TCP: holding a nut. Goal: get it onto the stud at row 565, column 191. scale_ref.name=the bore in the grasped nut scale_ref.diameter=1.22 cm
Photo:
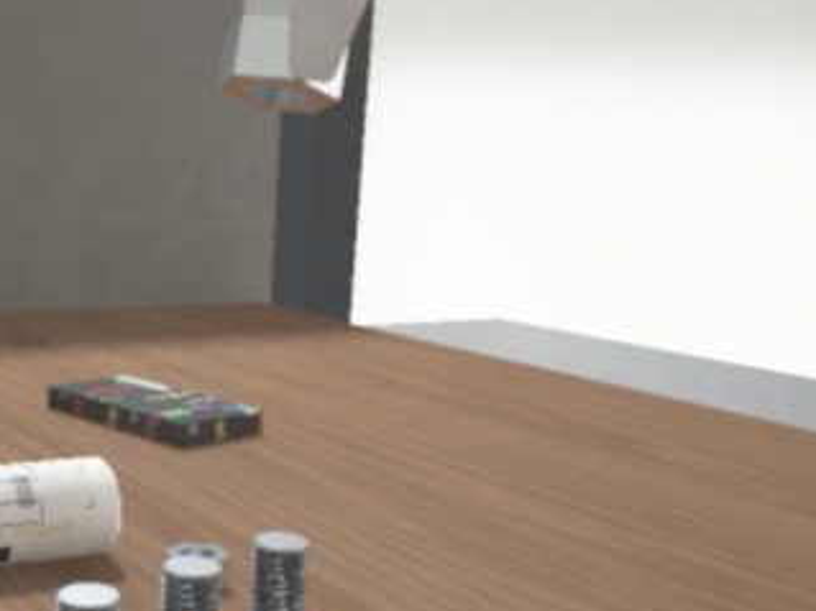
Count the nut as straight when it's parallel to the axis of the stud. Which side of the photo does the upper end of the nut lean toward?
The right.
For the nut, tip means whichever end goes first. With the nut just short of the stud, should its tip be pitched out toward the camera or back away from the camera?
Back away from the camera
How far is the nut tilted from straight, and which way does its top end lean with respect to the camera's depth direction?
13 degrees, top end away from the camera
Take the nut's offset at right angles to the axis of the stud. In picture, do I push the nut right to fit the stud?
No
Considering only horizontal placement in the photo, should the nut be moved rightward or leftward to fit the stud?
It should be moved leftward.
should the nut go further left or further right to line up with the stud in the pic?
further left
